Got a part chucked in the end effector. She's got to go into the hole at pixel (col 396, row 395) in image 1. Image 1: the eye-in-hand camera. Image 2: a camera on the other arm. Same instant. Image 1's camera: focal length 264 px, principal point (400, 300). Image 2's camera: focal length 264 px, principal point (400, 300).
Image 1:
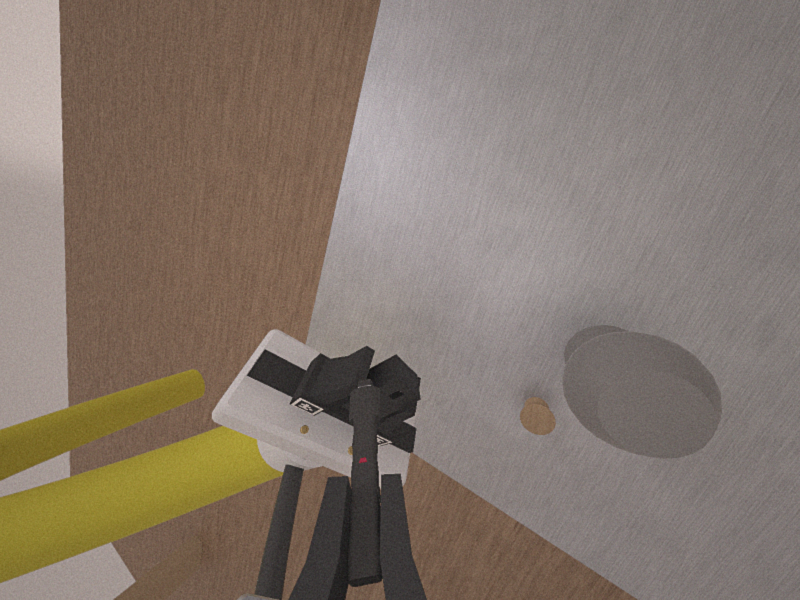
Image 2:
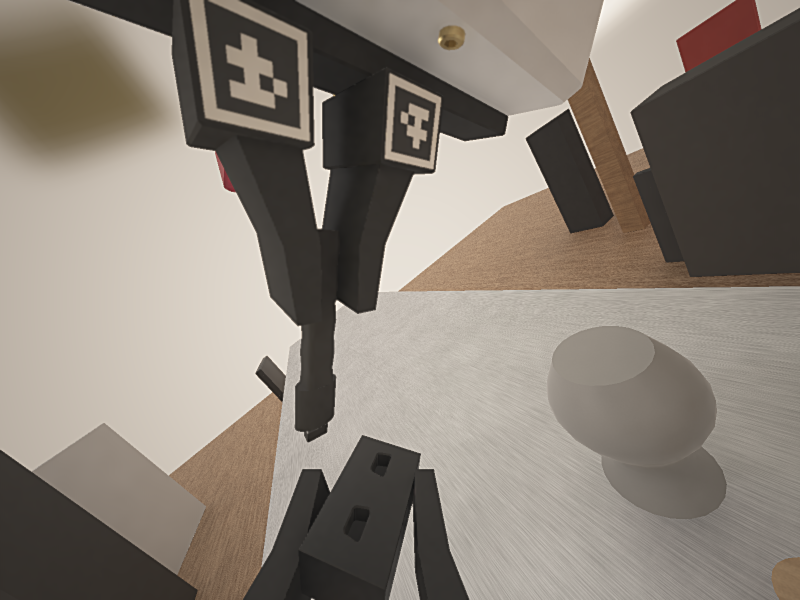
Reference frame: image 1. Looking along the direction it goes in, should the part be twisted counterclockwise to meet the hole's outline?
Yes.
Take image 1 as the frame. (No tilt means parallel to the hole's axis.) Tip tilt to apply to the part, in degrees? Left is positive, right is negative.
-3°
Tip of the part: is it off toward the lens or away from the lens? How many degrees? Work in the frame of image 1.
Away from the lens, 3°
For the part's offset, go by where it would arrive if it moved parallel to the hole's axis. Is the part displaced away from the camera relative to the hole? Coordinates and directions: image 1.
No
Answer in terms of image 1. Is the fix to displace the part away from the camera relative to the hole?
Yes
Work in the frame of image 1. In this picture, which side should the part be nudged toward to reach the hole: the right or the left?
It should be nudged toward the right.
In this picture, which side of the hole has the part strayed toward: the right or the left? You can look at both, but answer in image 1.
It has strayed toward the left.
